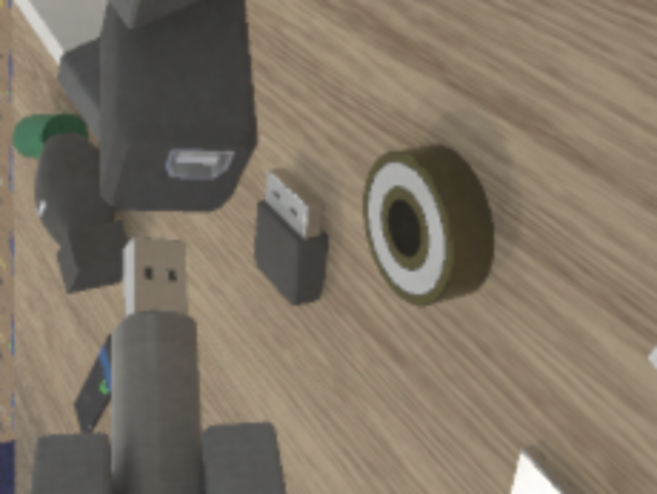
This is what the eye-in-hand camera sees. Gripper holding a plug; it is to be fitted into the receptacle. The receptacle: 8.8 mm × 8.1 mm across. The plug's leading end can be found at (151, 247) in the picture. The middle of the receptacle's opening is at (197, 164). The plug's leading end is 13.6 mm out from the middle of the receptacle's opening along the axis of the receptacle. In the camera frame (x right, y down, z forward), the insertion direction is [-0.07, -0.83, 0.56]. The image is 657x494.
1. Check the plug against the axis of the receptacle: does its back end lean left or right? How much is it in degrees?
0.0°

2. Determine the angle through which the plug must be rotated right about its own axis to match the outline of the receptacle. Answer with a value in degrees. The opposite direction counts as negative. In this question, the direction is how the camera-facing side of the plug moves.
-9.7

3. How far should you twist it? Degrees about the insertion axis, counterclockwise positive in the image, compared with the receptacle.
+9.7

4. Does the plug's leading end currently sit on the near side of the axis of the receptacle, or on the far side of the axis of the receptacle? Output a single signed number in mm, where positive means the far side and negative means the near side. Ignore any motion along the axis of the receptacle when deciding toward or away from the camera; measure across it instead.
0.0

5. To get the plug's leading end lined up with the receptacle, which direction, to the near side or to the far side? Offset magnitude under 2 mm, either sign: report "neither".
neither

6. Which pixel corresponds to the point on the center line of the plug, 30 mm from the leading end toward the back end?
(157, 455)

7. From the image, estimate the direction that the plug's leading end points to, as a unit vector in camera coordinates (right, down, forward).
[-0.07, -0.83, 0.56]

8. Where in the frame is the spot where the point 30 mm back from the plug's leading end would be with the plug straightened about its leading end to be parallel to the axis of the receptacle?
(157, 455)

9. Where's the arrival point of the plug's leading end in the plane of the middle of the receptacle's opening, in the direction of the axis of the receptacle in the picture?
(149, 166)

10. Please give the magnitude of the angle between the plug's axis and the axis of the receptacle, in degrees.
0.0°
